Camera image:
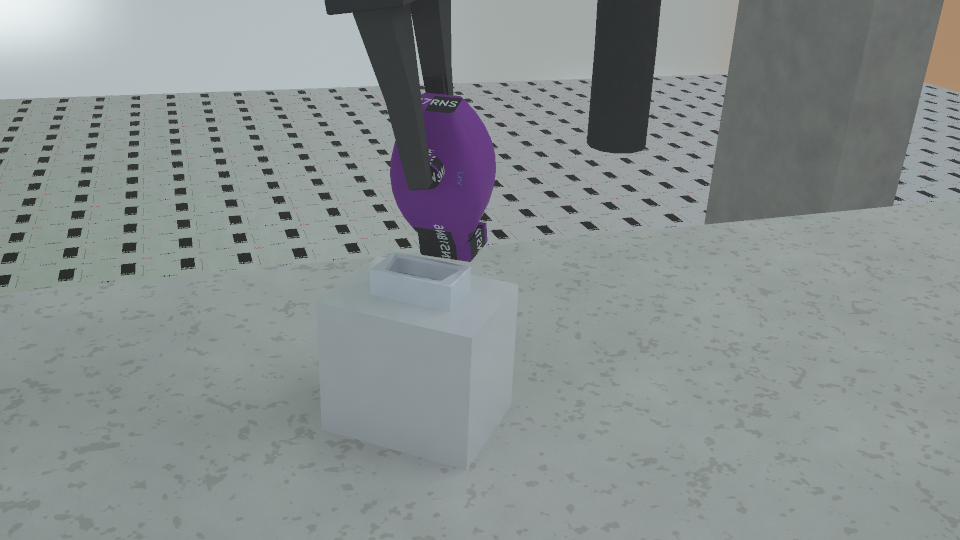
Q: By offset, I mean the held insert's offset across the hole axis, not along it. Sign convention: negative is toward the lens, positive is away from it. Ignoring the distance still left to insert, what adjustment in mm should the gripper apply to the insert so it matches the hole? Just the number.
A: -11.2

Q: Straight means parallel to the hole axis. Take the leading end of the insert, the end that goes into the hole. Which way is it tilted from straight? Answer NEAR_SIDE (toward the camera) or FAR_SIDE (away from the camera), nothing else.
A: FAR_SIDE

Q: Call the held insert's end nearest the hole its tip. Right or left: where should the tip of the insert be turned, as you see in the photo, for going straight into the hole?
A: left

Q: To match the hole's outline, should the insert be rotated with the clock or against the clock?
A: with

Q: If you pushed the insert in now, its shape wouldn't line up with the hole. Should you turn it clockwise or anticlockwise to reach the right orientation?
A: Turn it clockwise.

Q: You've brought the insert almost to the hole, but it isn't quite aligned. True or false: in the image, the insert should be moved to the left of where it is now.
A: True

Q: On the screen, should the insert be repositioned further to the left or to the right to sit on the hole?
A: It should be repositioned further to the left.
